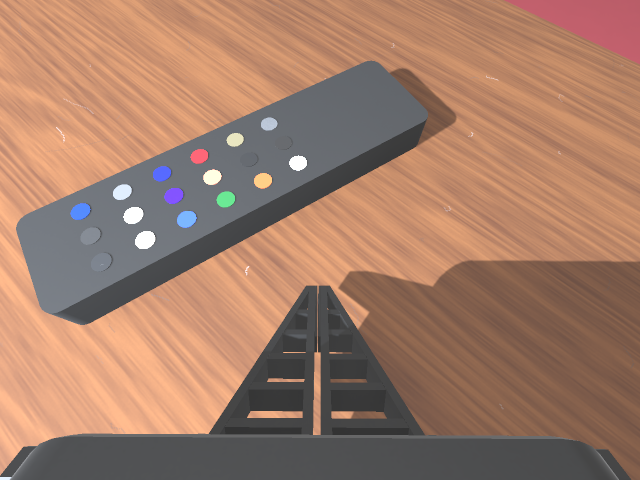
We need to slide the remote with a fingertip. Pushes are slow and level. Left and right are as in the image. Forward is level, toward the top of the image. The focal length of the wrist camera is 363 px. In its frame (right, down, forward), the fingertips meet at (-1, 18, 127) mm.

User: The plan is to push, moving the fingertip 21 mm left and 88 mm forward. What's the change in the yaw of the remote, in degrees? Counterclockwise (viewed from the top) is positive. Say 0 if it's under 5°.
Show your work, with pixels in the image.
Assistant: The push goes from (317, 292) to (272, 104).
In the image, it goes mostly up.
The center of mass is at (243, 176). Projected to the push's height, it's at (241, 170).
The push's line passes right of the center of mass.
Pushing up, right of the center of mass, turns it counterclockwise.
Answer: 32

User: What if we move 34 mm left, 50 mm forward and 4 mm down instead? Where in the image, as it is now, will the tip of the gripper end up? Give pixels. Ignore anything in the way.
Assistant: (236, 179)
